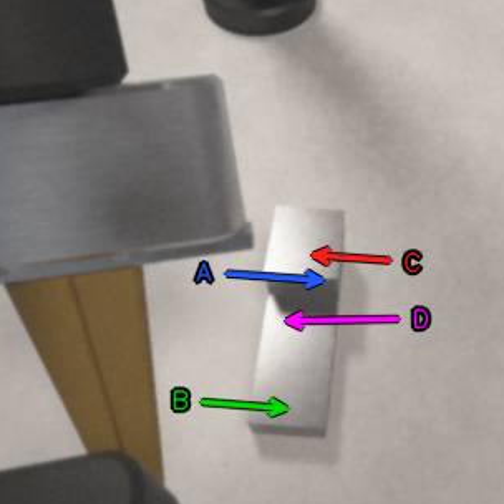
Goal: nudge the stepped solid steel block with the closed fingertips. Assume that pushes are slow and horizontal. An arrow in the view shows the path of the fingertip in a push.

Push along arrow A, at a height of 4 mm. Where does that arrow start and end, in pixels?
From [227, 273] to [320, 280]

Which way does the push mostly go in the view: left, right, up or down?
right

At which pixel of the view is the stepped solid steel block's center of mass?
[303, 302]

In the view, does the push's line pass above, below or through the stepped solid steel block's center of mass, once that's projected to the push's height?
Above it

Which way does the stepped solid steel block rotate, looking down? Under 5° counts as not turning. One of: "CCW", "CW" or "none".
CW
